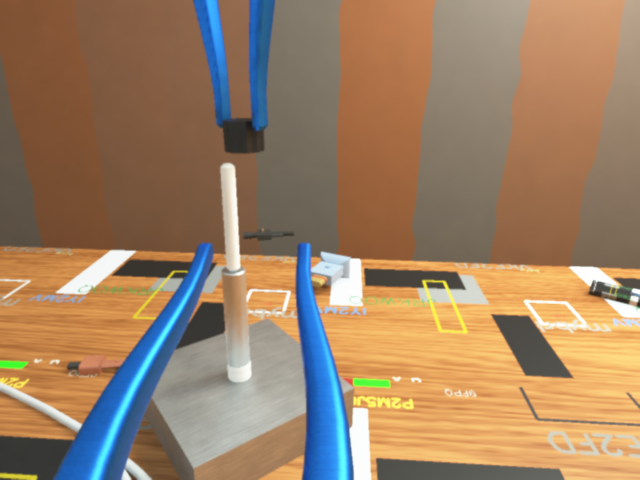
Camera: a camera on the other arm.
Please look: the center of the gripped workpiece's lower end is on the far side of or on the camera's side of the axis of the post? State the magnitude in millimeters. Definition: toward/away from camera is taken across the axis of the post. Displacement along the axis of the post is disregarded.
Unclear from this view: probably between 1.0 mm to the far side and 13.0 mm to the far side. A closer look or another angle would help.
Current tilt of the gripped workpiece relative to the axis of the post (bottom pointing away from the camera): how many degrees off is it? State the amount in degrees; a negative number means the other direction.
-1
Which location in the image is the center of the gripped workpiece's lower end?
(244, 150)
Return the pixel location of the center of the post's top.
(227, 163)
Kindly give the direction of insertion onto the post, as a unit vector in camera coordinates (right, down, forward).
[-0.01, 0.94, 0.35]
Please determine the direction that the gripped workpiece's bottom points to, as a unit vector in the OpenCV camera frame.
[0.01, 0.94, 0.33]
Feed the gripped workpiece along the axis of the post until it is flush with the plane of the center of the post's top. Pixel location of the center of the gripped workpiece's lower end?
(245, 161)
